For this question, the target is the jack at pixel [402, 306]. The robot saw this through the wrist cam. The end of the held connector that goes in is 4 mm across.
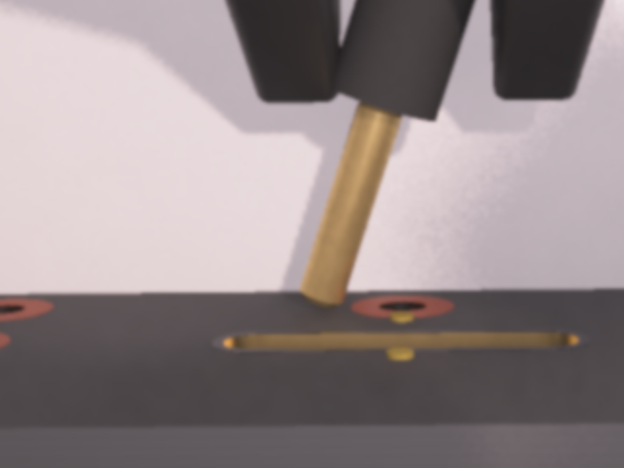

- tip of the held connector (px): (319, 301)
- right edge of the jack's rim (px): (426, 306)
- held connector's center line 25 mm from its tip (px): (407, 23)
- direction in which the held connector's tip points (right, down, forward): [-0.31, 0.93, 0.19]
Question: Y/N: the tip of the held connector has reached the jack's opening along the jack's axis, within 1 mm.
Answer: yes
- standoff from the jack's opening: 0.6 mm
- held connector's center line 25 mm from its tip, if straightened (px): (312, 8)
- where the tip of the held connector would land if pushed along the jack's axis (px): (319, 308)
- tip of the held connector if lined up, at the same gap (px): (402, 300)
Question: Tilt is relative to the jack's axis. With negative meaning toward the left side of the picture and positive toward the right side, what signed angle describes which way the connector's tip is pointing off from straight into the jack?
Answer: -18°
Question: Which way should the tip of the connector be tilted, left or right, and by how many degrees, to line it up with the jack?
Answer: Right, 18 degrees
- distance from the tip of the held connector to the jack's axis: 7.3 mm
